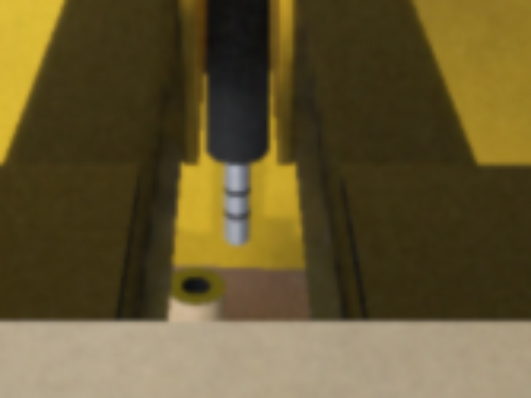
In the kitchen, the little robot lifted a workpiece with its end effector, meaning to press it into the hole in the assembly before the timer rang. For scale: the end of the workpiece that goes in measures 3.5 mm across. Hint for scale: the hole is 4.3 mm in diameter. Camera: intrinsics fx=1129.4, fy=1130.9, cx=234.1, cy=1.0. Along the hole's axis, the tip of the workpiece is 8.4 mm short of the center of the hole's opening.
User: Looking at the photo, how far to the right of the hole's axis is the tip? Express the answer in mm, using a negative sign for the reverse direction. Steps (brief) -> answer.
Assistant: Tip at (237, 240), hole at (195, 285)
Gap along the axis ≈ 8.4 mm
Pushed straight in, it lands at (235, 291)
Its miss has a component of 39.4 px right
Scale that way ≈ 7.23 px/mm
Offset = 39.4 / 7.23 = 5.4 mm
So: 5.4
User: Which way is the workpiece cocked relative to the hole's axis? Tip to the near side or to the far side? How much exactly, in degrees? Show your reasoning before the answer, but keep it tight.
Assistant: If it were straight, the workpiece would be seen about 55° from end-on
It's seen about 56° from end-on
Its tail end leans 56 - 55 = 1° to the far side, so its tip points to the near side
So: near side, 1°
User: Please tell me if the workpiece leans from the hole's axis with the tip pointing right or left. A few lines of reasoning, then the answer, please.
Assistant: Tip at (237, 240)
30 mm back along its center line: (237, 36)
If it were straight, that would be at (246, 38)
The difference has a component of 9.1 px left
At about 8.0 px/mm, that's 9.1 / 8.0 = 1.1 mm
Its tail end leans asin(1.1 / 30) = 2° that way, so its tip points right
So: right
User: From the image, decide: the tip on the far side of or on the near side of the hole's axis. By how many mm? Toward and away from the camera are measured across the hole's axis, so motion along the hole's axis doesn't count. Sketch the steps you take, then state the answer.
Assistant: Tip at (237, 240), hole at (195, 285)
Gap along the axis ≈ 8.4 mm
Pushed straight in, it lands at (235, 291)
Its miss has a component of 4.1 px to the near side
Scale that way ≈ 4.51 px/mm
Offset = 4.1 / 4.51 = 0.9 mm
So: near side, 0.9 mm
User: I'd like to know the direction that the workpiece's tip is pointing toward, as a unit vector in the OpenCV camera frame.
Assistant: [0.00, 0.93, 0.37]
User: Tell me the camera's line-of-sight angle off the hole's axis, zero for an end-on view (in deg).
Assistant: 53°
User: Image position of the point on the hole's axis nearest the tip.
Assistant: (197, 234)
